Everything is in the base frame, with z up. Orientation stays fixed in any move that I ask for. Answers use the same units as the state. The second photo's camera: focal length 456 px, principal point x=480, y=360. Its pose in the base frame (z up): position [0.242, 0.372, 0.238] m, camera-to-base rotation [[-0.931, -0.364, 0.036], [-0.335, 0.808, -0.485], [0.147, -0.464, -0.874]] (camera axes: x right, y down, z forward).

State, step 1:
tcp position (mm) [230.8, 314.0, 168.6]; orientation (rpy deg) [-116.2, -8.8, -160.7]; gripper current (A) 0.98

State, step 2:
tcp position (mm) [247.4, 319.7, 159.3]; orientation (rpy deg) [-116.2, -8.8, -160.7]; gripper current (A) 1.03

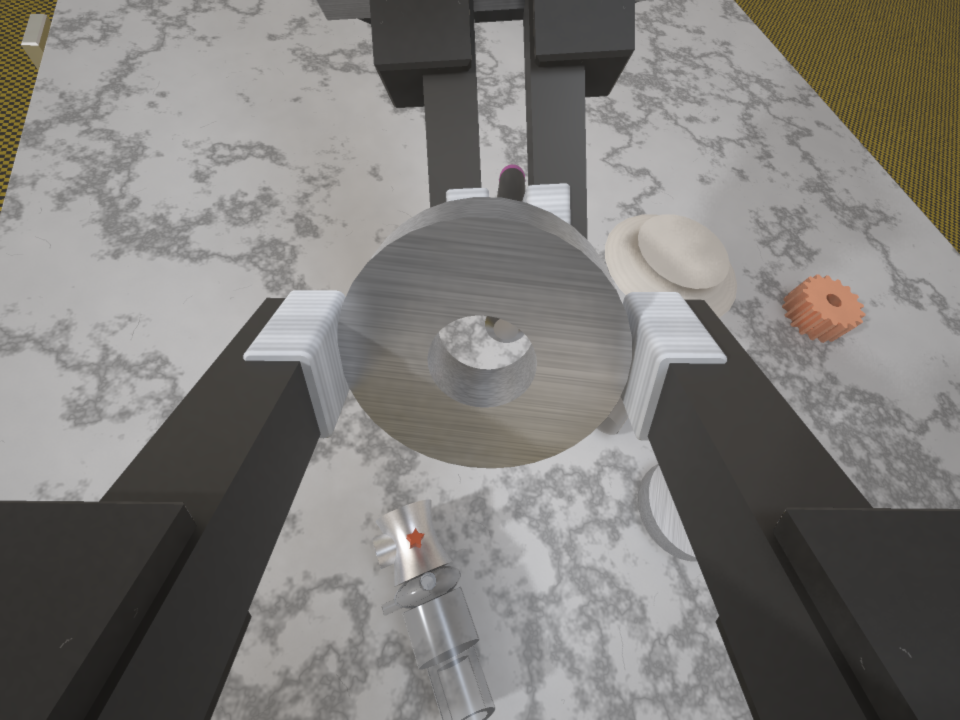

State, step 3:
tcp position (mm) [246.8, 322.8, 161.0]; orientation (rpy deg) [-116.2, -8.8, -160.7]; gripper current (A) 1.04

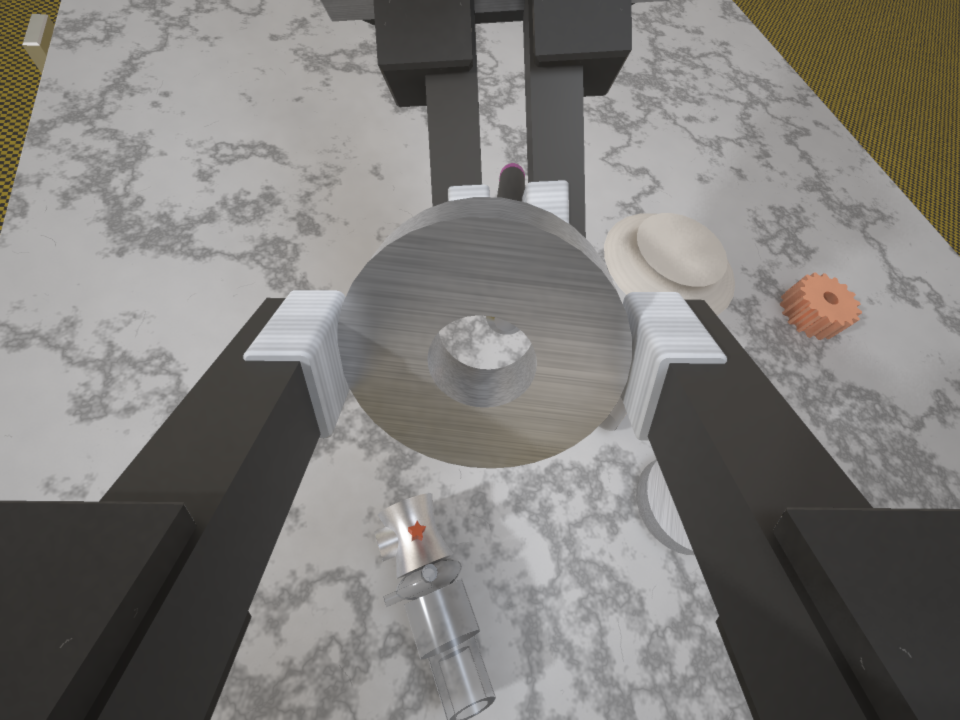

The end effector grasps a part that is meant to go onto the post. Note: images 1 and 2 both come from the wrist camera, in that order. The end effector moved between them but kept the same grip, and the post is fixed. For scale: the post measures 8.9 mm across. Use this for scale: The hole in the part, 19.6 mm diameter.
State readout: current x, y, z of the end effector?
[246.8, 322.8, 161.0]
